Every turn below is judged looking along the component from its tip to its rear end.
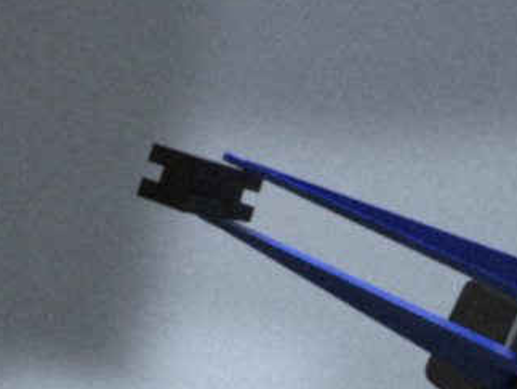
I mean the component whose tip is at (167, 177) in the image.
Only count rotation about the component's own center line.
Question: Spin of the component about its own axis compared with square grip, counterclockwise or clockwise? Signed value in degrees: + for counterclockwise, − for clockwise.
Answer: 8

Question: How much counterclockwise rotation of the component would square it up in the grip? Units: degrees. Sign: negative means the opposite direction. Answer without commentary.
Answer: -8

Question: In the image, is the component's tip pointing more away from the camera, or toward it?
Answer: toward
